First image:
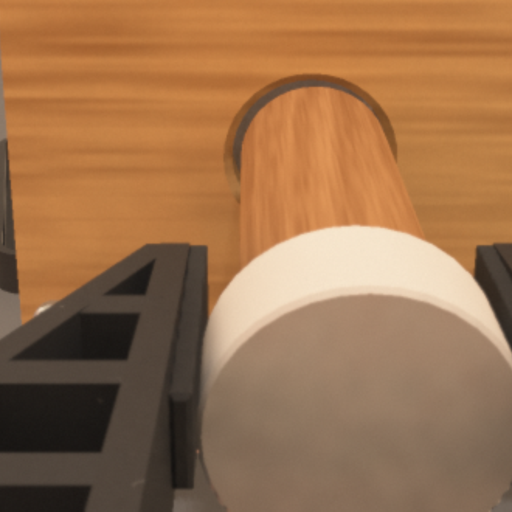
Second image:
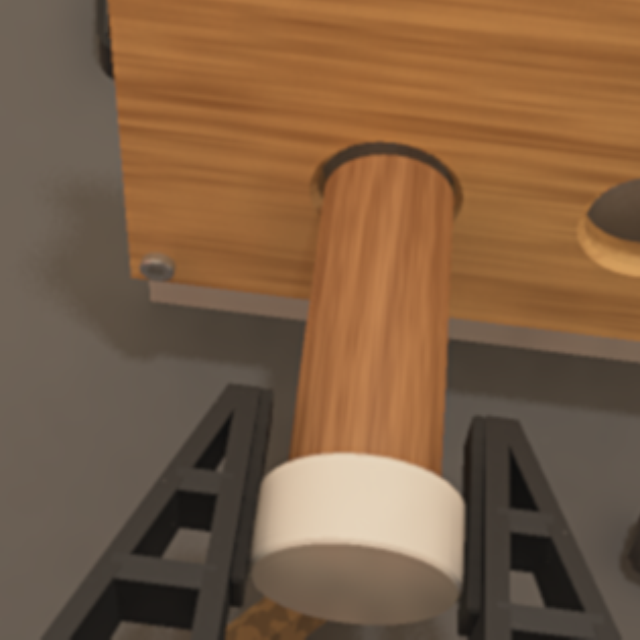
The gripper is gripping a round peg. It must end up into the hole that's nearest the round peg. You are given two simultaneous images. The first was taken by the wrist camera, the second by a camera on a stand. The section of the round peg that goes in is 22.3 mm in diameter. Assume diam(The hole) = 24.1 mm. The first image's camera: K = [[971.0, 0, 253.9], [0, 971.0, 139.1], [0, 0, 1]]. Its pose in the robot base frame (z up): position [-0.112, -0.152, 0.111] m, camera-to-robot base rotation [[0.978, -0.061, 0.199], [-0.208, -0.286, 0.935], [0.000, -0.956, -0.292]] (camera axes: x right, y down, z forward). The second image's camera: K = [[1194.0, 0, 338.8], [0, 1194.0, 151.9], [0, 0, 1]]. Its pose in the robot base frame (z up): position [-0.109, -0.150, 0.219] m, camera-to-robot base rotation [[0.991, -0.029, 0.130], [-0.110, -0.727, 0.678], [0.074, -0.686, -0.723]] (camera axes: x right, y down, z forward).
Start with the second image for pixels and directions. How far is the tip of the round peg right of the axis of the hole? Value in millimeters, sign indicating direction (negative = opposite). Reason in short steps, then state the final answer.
Tip at [389, 197], hole at [385, 195]
Gap along the axis ≈ 0.7 mm
Pushed straight in, it lands at [389, 194]
Its miss has a component of 3.2 px right
Scale that way ≈ 5.78 px/mm
Offset = 3.2 / 5.78 = 0.6 mm
So: 0.6
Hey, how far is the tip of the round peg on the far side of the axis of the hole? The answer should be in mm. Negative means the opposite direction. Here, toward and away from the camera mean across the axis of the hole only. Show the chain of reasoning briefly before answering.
The second image: tip at [389, 197], hole at [385, 195]
The first image: tip at [314, 156], hole at [310, 158]
Let g be the gap along the axis, d the offset away from the second image's camera, and s the offset to the right in the second image
s ≈ 0.6 mm
In the second image it looks 0.2 mm out along the axis: 0.74 g + 0.67 d = 0.2
In the first image it looks -0.1 mm out along the axis: 0.32 g + 0.94 d + 0.13 s = -0.1
Solving: g = 0.6 mm, d = -0.4 mm
So: -0.4
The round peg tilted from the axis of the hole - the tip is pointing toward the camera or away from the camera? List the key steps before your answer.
If it were straight, the round peg would be seen about 48° from end-on
It's seen about 51° from end-on
Its rear end leans 51 - 48 = 3° away from the camera, so its tip points toward the camera
So: Toward
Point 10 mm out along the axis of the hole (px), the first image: [314, 179]
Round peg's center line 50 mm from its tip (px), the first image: [344, 328]
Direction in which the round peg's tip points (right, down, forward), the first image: [0.00, -0.34, 0.94]
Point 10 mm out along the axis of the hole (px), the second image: [381, 239]
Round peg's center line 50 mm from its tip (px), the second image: [364, 464]
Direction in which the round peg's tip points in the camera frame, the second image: [0.10, -0.75, 0.65]
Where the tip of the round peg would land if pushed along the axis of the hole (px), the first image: [314, 155]
